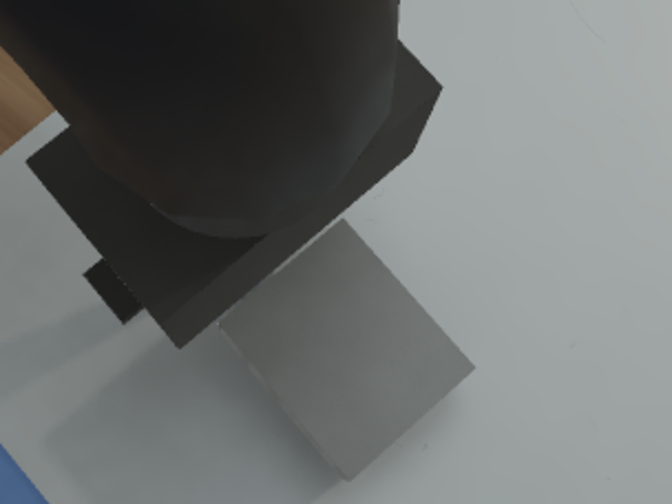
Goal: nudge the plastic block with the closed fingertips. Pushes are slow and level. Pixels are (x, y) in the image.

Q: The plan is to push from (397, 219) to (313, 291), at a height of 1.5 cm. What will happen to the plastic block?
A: It slides, and turns counterclockwise by about 25° (seen from above).
